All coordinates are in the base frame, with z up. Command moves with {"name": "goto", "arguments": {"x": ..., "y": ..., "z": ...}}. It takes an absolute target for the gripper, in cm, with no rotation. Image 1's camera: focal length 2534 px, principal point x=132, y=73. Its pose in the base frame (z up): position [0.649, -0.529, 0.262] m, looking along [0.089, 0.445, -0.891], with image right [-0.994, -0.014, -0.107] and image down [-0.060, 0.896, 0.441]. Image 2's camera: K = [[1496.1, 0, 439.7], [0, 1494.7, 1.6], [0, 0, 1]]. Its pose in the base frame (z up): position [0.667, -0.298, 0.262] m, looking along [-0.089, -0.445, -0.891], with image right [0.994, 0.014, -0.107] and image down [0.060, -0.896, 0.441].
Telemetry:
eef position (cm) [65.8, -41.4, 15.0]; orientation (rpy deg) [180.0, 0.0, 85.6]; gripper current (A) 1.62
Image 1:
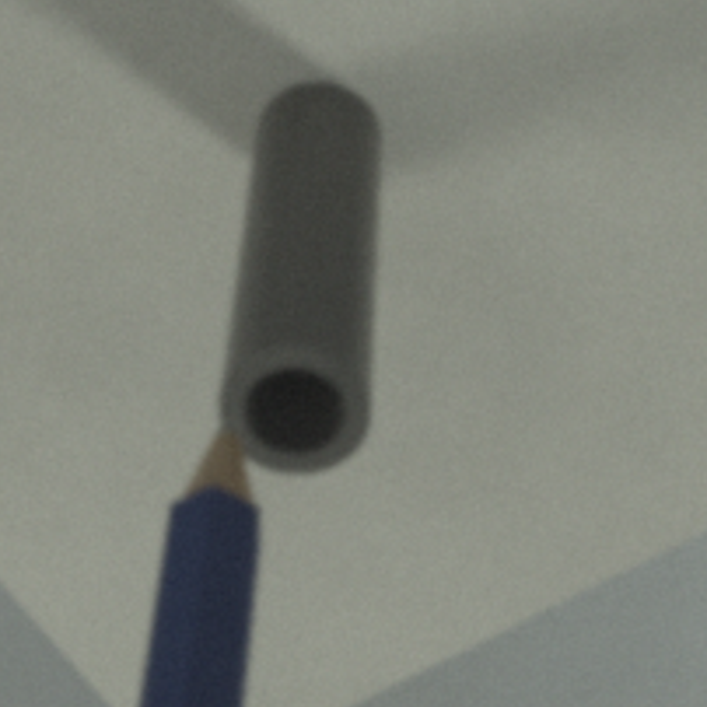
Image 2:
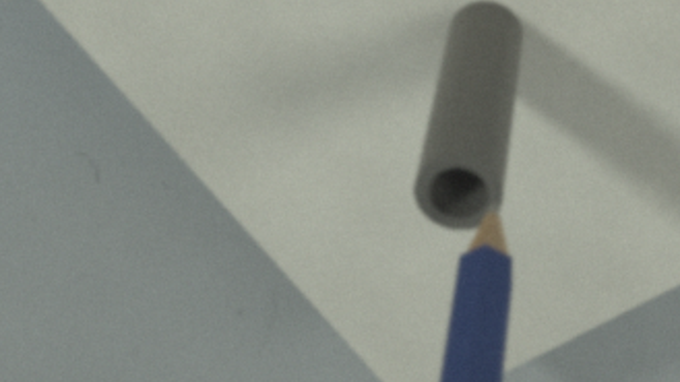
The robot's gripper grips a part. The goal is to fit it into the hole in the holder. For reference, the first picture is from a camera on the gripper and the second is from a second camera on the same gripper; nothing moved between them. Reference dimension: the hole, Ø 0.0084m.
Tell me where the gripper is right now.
[65.8, -41.4, 15.0]
